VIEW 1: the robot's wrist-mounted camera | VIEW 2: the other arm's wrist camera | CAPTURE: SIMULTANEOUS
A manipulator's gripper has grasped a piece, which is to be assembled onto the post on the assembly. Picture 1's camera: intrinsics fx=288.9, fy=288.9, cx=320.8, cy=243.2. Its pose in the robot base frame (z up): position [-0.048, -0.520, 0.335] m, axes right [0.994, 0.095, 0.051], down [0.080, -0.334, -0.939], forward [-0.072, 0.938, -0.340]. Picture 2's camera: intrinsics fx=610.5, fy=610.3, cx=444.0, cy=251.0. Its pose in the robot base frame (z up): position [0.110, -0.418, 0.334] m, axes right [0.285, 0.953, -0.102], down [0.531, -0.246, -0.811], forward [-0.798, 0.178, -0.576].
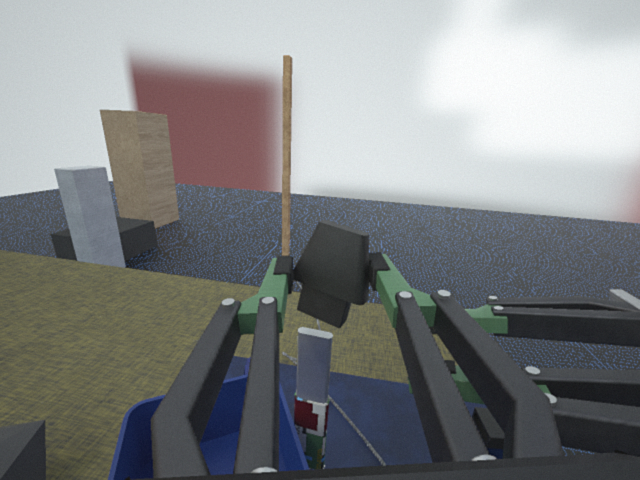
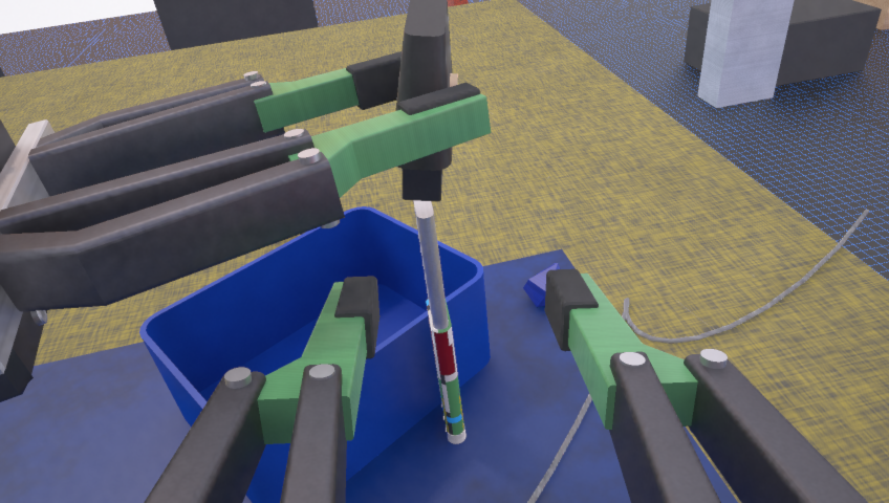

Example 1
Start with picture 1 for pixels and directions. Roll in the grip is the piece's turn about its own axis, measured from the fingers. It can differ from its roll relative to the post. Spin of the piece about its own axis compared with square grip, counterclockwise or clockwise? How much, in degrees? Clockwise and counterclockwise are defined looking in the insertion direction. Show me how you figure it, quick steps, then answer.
Across its bottom, its midline runs from [300, 306] to [343, 324]
Square in the fingers, that would run from [298, 310] to [344, 319]
So it's rolled about 26° clockwise
Answer: Clockwise, 26°
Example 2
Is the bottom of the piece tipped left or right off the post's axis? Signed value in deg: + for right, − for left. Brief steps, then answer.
Bottom at [321, 315]
50 mm back along its center line: [343, 228]
If it were straight, that would be at [326, 227]
The difference has a component of 17.1 px right
At about 2.02 px/mm, that's 17.1 / 2.02 = 8.5 mm
Its rear end leans asin(8.5 / 50) = 10° that way, so its bottom points left
Answer: -10
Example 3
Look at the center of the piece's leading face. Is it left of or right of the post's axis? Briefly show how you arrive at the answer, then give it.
Bottom at [321, 315], post at [315, 332]
Gap along the axis ≈ 11.0 mm
Pushed straight on, it lands at [320, 331]
Its miss has a component of 5.3 px right
Scale that way ≈ 1.79 px/mm
Offset = 5.3 / 1.79 = 3.0 mm
Answer: Right
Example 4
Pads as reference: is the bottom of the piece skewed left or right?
Left
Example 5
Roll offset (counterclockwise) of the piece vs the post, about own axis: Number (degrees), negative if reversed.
-10
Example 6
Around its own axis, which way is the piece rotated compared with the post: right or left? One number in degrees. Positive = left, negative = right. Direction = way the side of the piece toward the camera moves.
10
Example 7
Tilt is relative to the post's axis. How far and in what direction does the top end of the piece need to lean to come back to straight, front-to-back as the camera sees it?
5° toward the camera
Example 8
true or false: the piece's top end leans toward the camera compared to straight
false
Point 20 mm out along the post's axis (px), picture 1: [316, 301]
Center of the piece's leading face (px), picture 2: [424, 175]
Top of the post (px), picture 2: [422, 202]
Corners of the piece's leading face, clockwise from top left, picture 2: [408, 151], [444, 153], [441, 202], [401, 200]
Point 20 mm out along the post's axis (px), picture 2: [414, 146]
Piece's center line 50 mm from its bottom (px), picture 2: [426, 16]
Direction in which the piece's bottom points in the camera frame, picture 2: [-0.04, 0.73, 0.68]
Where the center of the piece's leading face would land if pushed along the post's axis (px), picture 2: [428, 205]
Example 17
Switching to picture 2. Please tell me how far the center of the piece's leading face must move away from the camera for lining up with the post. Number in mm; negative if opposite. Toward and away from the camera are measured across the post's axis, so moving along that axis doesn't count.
2.6
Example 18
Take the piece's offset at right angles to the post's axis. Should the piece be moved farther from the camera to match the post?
Yes
